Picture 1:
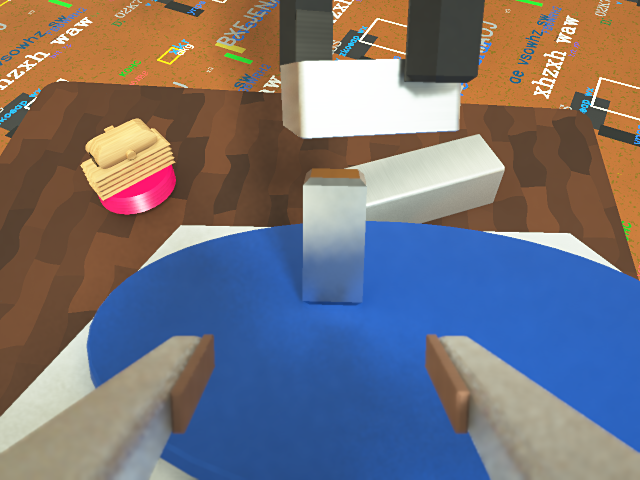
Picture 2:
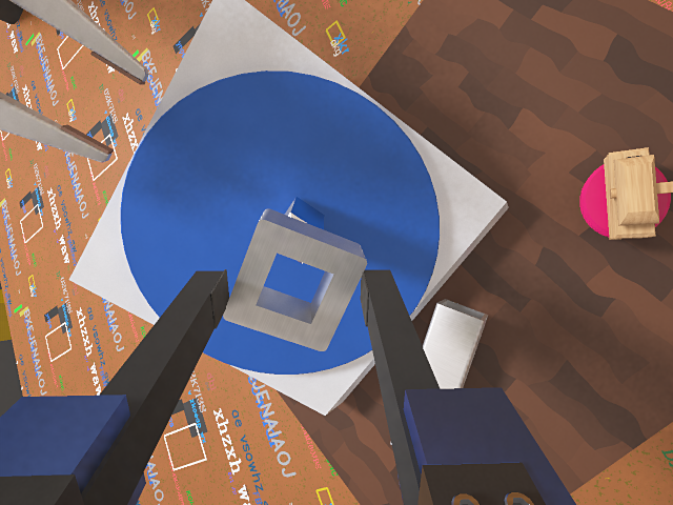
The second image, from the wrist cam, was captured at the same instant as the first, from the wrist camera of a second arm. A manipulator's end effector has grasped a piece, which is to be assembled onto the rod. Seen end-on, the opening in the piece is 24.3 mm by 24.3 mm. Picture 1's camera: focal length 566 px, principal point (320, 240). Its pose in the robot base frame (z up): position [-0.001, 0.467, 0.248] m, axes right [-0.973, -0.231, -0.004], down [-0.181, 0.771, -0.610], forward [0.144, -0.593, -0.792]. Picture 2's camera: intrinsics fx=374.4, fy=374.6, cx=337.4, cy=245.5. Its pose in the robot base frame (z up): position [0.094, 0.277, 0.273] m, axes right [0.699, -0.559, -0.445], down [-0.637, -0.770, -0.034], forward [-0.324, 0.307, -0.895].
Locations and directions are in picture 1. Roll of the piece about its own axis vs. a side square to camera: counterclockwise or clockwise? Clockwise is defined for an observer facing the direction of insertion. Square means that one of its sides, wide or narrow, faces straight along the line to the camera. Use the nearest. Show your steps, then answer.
Across its leading end, its midline runs from (290, 131) to (432, 124)
Square to the camera, that would run from (290, 129) to (436, 126)
So it's rolled about 14° counterclockwise
So: counterclockwise
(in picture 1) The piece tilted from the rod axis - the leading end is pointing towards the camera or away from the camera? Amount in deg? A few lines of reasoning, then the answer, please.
If it were straight, the piece would be seen about 84° from end-on
It's seen about 85° from end-on
Its tail end leans 85 - 84 = 1° away from the camera, so its leading end points towards the camera
So: towards, 1°
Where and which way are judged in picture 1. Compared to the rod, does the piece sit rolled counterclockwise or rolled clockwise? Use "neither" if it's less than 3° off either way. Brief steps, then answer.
Across its leading end, its midline runs from (290, 131) to (432, 124)
Matched to the rod, that would run from (290, 130) to (436, 126)
So it's rolled about 12° counterclockwise
So: counterclockwise
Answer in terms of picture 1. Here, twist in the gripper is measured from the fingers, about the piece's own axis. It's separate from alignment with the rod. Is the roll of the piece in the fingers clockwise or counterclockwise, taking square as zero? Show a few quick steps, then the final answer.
Across its leading end, its midline runs from (290, 131) to (432, 124)
Square in the fingers, that would run from (300, 133) to (417, 123)
So it's rolled about 23° clockwise
So: clockwise
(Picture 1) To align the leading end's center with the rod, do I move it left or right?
left
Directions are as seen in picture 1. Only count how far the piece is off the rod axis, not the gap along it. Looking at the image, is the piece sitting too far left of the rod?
No
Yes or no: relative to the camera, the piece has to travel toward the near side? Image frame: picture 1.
Yes
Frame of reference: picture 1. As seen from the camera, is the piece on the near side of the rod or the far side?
far
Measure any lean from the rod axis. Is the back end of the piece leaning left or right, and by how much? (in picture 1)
Left, 3°
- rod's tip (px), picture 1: (335, 173)
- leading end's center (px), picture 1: (362, 128)
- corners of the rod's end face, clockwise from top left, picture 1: (312, 168), (358, 169), (360, 178), (310, 177)
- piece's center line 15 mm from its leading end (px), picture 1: (362, 78)
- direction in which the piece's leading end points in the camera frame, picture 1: [0.03, 0.96, 0.28]
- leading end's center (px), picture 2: (296, 271)
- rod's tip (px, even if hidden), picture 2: (296, 240)
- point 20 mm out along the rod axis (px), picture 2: (292, 254)
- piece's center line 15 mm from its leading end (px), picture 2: (295, 285)
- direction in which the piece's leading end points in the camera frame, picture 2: [-0.07, -0.31, 0.95]
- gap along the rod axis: 13.2 mm
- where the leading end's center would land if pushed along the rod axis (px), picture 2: (298, 261)
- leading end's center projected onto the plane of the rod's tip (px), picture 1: (361, 169)
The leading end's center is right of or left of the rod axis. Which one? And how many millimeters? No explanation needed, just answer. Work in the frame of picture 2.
right, 3.2 mm
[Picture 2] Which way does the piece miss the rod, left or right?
right
